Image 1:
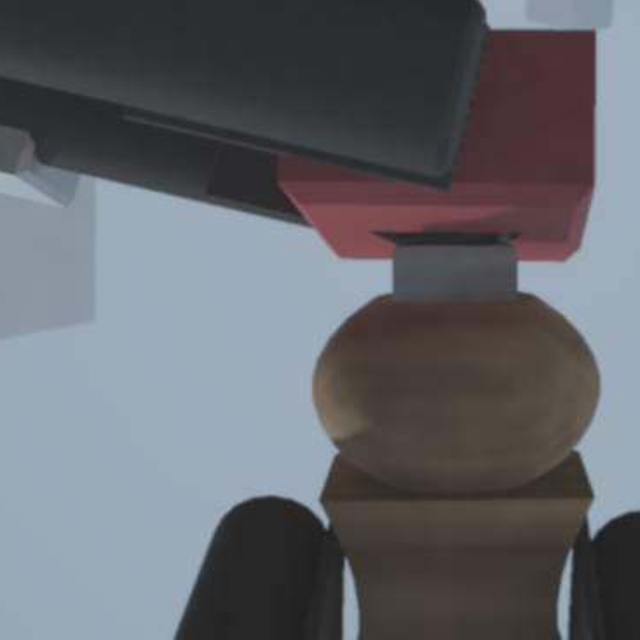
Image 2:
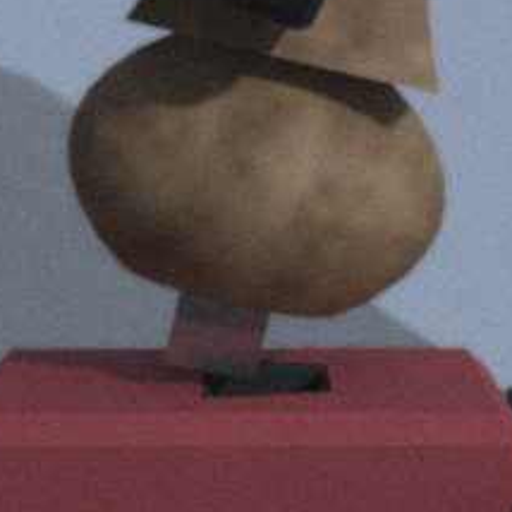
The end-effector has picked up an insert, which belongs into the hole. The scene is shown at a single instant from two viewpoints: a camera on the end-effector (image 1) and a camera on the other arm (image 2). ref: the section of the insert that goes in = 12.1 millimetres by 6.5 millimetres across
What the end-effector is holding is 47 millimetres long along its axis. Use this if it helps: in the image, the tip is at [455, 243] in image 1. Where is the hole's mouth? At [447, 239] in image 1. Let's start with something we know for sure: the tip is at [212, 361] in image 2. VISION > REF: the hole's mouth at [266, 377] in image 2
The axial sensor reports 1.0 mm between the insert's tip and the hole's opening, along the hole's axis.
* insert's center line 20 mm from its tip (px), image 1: [456, 445]
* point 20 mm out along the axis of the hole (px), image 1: [443, 440]
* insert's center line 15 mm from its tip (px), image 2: [259, 159]
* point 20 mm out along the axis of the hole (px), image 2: [265, 99]
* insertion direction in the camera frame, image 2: [0.00, 1.00, -0.01]
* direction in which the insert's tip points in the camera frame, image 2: [-0.23, 0.97, -0.03]
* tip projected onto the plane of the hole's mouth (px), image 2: [212, 375]
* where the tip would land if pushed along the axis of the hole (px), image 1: [455, 233]
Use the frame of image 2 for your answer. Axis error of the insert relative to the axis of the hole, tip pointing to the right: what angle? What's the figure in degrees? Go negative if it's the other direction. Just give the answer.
-13
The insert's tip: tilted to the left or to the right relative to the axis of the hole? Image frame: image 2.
left
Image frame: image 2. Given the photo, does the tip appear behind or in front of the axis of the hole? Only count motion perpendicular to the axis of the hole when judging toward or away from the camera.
behind
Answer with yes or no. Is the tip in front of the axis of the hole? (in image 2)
no
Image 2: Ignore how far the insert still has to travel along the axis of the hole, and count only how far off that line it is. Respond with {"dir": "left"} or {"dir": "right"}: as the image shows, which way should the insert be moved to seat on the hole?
{"dir": "right"}
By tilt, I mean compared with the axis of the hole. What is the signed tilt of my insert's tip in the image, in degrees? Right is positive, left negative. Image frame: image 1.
-2°
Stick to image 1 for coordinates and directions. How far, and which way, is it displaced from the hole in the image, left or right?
0.7 mm right
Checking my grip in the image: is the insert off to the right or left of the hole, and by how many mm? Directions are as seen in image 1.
Right, 0.7 mm
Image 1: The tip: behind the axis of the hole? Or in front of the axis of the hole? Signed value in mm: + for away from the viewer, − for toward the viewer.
-3.9
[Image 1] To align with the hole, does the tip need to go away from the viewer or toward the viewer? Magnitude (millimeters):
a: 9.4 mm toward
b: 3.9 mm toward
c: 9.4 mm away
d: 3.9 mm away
d
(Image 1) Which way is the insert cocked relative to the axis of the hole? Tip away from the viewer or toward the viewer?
toward
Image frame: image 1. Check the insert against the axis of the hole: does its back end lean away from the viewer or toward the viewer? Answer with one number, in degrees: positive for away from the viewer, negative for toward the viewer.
13
